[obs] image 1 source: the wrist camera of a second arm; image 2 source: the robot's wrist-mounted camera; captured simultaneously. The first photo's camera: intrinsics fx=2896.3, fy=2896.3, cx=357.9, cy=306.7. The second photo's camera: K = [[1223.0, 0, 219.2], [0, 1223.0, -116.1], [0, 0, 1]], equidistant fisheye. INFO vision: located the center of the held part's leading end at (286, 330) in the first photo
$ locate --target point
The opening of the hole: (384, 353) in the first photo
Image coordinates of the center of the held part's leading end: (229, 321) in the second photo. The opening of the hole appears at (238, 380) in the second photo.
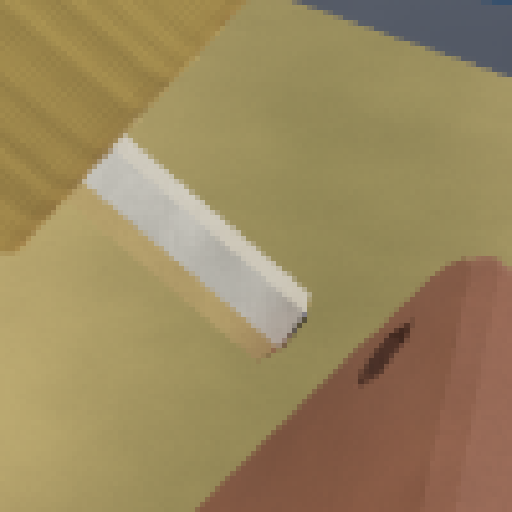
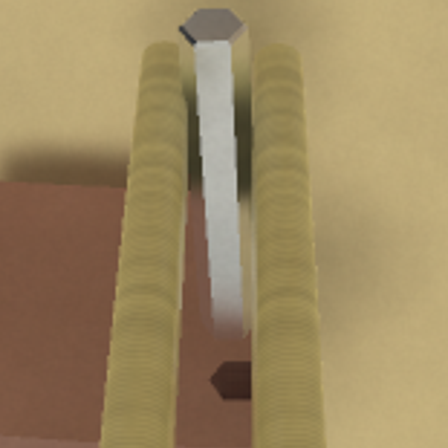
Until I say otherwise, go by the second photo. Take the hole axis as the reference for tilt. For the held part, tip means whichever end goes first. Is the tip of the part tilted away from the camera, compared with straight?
Yes
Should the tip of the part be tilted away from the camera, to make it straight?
No
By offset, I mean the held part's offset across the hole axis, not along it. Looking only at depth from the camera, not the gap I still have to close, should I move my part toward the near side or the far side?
Toward the near side.
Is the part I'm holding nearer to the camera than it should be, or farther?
It's farther than it should be.
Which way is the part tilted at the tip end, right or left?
Right
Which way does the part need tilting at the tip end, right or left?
Left
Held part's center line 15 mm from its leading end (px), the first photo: (147, 212)
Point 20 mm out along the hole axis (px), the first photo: (197, 198)
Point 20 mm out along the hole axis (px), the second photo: (242, 273)
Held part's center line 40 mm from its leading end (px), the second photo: (215, 73)
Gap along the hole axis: 7 mm
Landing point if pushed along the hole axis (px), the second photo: (228, 359)
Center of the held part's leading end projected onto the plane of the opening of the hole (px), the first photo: (355, 387)
